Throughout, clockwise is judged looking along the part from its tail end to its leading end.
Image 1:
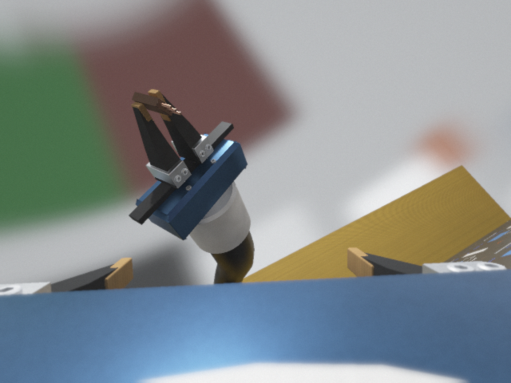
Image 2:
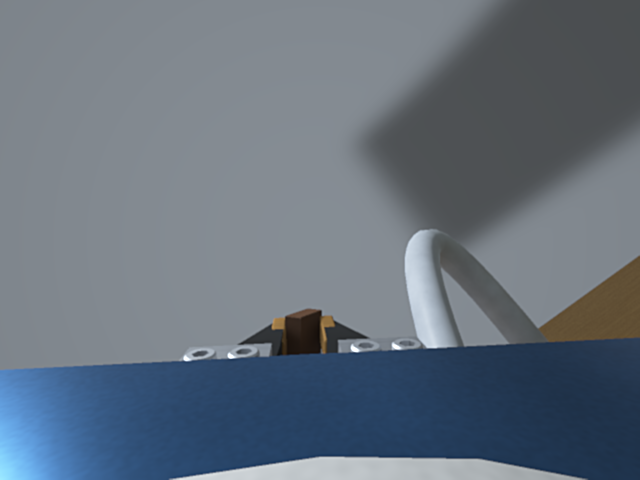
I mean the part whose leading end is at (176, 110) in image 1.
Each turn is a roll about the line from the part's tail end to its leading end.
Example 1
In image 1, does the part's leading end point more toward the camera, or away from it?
Toward
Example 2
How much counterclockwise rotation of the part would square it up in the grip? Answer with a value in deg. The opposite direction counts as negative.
29
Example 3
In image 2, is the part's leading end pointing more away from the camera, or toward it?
Away
